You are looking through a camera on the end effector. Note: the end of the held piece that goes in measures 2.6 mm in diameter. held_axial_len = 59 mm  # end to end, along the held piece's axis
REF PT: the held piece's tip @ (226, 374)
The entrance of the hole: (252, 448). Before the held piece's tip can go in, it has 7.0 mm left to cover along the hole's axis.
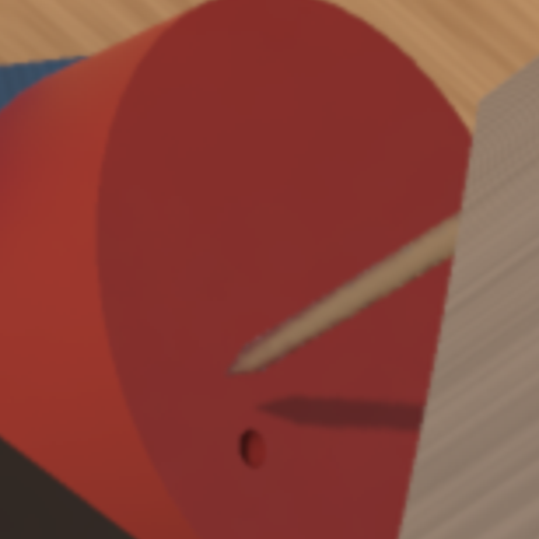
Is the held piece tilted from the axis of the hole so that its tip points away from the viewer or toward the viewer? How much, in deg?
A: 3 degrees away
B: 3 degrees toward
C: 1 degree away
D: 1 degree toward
A
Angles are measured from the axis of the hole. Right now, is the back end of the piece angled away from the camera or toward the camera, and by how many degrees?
Toward the camera, 3 degrees
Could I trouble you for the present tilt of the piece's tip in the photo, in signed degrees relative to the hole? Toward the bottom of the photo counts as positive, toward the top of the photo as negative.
+10°
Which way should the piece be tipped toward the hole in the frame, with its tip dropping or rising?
rising
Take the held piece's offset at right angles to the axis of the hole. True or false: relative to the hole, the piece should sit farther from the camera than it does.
True
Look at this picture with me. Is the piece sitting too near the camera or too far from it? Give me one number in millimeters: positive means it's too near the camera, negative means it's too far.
+8.0 mm
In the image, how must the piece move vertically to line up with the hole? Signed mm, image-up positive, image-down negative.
-6.7 mm
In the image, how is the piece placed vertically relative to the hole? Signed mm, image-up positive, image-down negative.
+6.7 mm
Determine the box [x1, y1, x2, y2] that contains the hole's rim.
[239, 429, 266, 468]
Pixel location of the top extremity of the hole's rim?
(247, 429)
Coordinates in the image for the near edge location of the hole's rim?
(239, 452)
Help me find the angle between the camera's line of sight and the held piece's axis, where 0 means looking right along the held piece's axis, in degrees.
44 degrees
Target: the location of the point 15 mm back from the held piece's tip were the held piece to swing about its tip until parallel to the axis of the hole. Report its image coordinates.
(349, 339)
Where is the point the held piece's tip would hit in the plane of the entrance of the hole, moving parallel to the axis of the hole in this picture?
(173, 389)
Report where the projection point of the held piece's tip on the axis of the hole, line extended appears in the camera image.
(306, 435)
